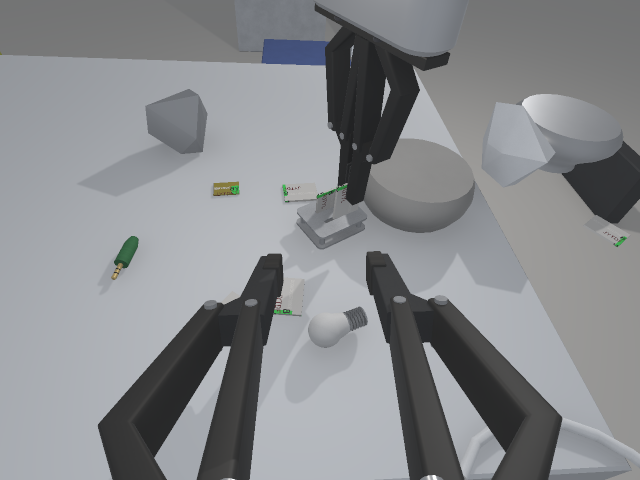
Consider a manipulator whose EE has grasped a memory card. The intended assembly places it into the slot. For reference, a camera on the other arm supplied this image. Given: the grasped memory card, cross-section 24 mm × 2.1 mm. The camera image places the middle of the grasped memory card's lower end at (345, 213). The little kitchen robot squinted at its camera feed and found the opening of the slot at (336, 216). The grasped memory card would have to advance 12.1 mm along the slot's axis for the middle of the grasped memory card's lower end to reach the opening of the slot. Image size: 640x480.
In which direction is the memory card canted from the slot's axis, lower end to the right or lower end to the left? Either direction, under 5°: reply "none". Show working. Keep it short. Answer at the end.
Lower end at (345, 213)
10 mm back along its center line: (346, 204)
If it were straight, that would be at (346, 204)
The difference has a component of 0.2 px to the right
At about 1.27 px/mm, that's 0.2 / 1.27 = 0.2 mm
Its back end leans asin(0.2 / 10) = 1° that way, so its lower end points to the left
=> none
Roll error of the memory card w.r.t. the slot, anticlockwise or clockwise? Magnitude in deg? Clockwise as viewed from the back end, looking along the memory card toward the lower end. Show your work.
Across its lower end, its midline runs from (333, 218) to (356, 209)
Matched to the slot, that would run from (333, 219) to (356, 209)
So it's rolled about 1° clockwise
=> clockwise, 1°
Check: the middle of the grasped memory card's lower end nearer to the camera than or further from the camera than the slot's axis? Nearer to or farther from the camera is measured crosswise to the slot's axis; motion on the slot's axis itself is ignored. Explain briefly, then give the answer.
Lower end at (345, 213), slot at (336, 216)
Gap along the axis ≈ 12.1 mm
Pushed straight in, it lands at (343, 224)
Its miss has a component of 6.9 px nearer to the camera
Scale that way ≈ 0.82 px/mm
Offset = 6.9 / 0.82 = 8.4 mm
=> nearer
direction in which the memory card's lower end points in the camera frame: [-0.07, 0.69, 0.72]
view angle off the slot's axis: 47°
